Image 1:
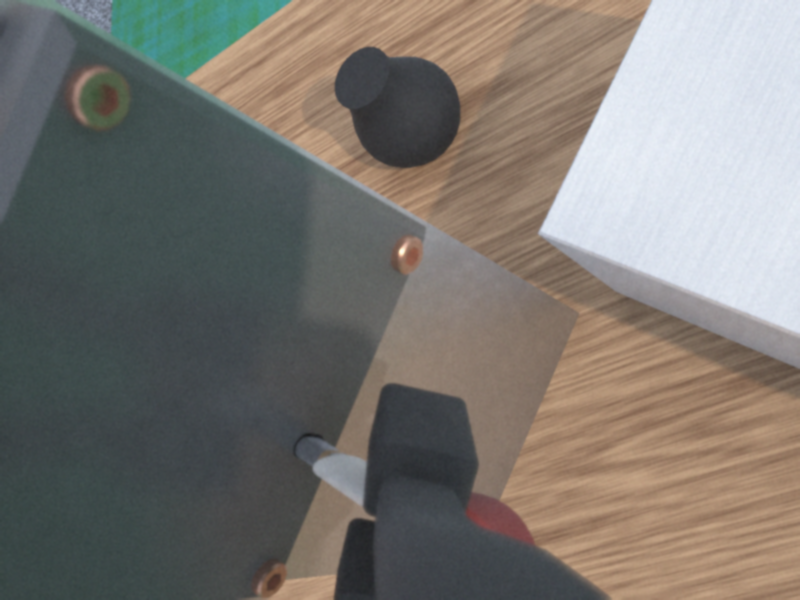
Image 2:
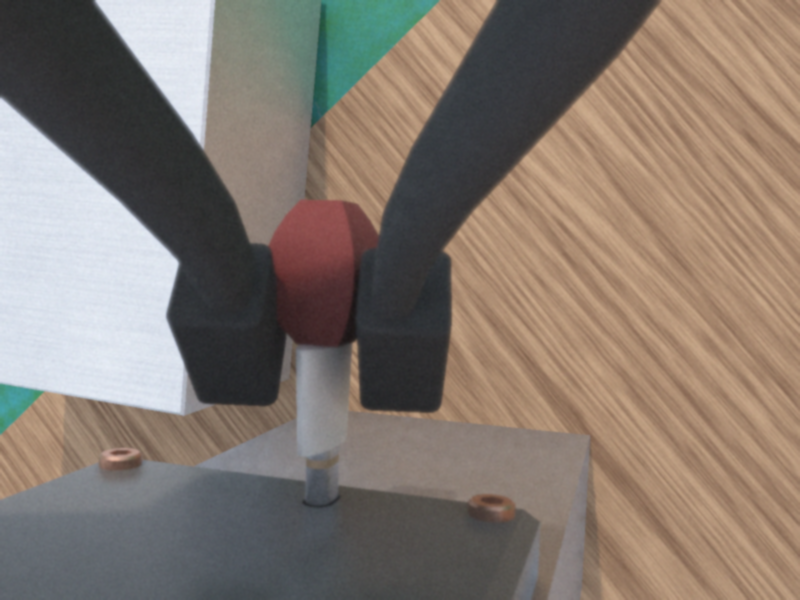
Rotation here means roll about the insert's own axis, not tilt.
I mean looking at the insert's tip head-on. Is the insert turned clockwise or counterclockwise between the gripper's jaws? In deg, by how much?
counterclockwise, 16°
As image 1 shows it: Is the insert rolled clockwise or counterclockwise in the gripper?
clockwise
